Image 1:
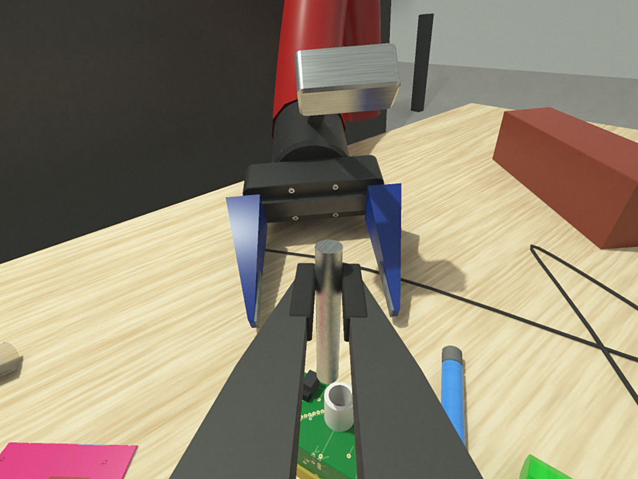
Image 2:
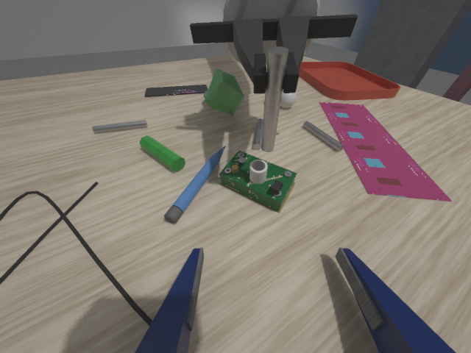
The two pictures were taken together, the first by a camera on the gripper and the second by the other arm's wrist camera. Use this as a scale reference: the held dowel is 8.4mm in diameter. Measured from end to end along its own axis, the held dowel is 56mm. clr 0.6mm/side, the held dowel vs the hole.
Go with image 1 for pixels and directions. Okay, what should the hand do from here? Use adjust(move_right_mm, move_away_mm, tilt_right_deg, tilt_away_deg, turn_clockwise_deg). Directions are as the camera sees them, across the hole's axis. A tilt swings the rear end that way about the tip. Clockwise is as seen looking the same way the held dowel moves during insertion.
adjust(5.1, 2.7, 0, 0, 0)
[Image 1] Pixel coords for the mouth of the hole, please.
(340,395)
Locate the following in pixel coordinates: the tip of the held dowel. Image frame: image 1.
(327,374)
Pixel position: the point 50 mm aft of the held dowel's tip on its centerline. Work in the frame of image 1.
(328,263)
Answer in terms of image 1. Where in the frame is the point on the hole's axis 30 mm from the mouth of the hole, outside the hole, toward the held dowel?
(342,342)
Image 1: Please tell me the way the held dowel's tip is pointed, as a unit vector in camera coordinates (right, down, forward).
[0.01, 0.88, 0.47]
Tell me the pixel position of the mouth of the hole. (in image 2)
(258,165)
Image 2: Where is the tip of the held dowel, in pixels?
(267,147)
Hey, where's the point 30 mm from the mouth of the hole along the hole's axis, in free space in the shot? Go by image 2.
(260,133)
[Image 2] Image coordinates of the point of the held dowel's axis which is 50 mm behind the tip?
(276,66)
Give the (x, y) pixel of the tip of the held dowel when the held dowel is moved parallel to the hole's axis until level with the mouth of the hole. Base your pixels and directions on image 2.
(265,163)
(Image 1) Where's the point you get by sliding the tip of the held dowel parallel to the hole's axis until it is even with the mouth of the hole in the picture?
(327,400)
